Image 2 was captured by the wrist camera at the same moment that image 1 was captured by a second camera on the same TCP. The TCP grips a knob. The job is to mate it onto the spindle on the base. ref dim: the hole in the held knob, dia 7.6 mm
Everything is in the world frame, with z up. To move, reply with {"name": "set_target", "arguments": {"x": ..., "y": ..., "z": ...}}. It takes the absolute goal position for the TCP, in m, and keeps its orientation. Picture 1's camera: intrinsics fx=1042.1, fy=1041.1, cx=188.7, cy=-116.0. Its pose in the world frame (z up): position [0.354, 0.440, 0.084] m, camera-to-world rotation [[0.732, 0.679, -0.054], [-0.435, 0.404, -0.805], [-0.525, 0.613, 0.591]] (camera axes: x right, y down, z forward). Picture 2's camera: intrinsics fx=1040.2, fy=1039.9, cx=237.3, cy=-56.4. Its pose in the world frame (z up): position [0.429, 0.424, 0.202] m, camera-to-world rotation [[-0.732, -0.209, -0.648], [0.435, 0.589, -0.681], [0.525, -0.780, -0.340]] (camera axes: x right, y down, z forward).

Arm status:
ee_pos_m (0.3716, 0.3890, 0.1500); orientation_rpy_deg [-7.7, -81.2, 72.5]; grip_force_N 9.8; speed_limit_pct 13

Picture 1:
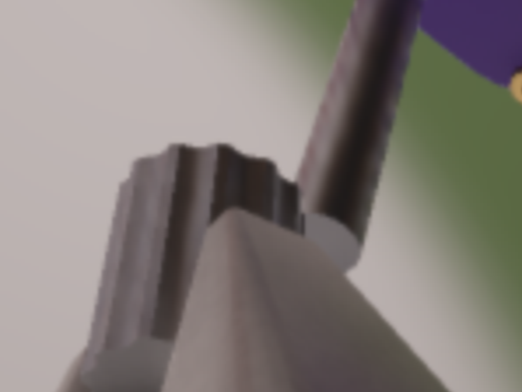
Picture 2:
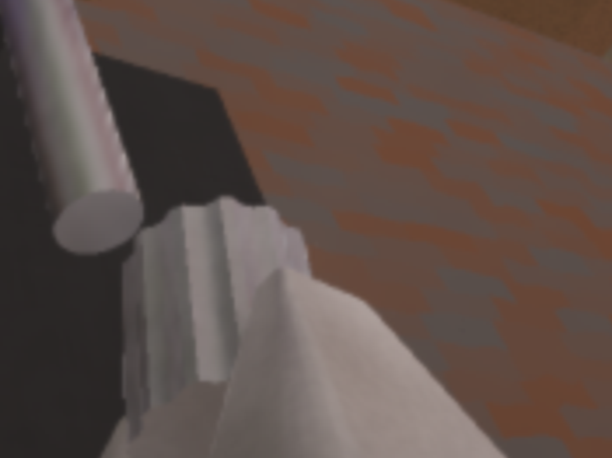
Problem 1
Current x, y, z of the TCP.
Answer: (0.3716, 0.3890, 0.1500)
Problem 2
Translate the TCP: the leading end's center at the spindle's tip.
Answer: {"name": "set_target", "arguments": {"x": 0.3812, "y": 0.3844, "z": 0.1497}}
